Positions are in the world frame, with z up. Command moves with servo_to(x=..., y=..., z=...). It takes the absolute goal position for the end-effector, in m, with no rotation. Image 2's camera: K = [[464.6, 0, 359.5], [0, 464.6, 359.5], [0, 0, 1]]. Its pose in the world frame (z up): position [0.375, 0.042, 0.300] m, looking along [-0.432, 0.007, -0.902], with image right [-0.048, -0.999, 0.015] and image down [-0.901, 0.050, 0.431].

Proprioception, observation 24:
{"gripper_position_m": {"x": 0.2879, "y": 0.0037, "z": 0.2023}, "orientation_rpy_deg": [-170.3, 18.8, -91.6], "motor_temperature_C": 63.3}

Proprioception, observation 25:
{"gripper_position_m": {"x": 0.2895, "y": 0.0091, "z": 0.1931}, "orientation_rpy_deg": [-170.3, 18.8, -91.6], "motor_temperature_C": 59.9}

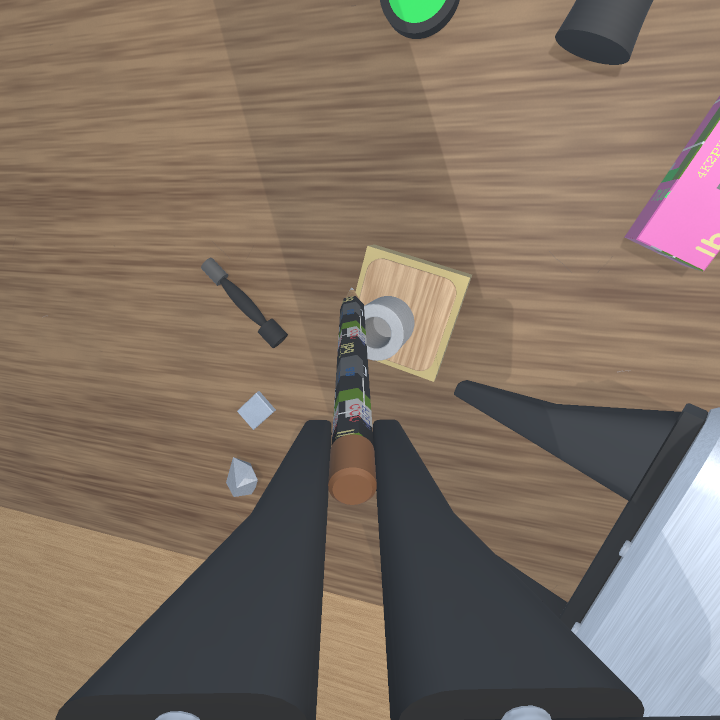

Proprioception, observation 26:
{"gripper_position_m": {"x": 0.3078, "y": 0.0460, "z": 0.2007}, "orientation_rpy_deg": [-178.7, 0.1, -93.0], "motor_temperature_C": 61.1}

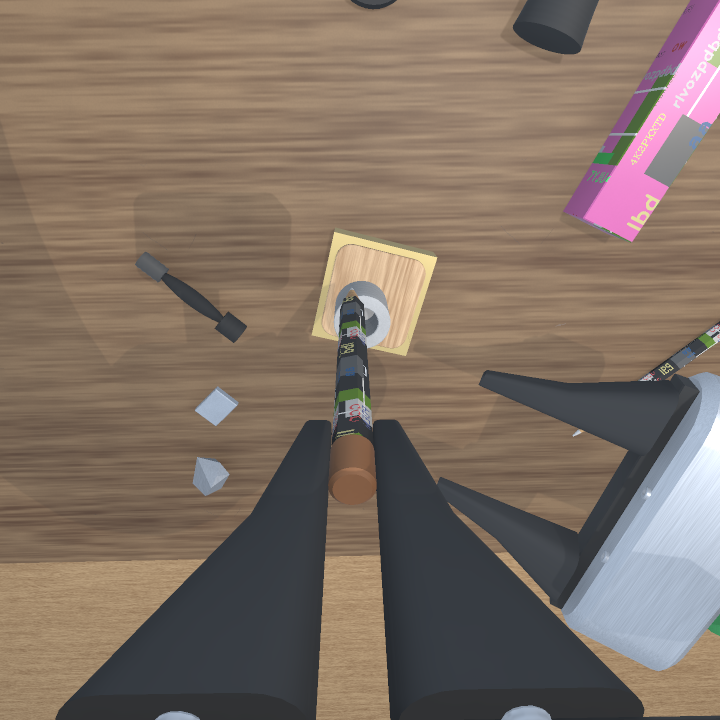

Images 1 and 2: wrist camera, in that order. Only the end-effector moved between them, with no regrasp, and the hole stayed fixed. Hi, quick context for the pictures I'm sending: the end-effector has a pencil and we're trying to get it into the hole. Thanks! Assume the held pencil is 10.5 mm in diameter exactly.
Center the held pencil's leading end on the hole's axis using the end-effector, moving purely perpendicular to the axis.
servo_to(x=0.2804, y=0.0419, z=0.2007)
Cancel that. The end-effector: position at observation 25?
{"x": 0.2895, "y": 0.0091, "z": 0.1931}
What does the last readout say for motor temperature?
61.1 C
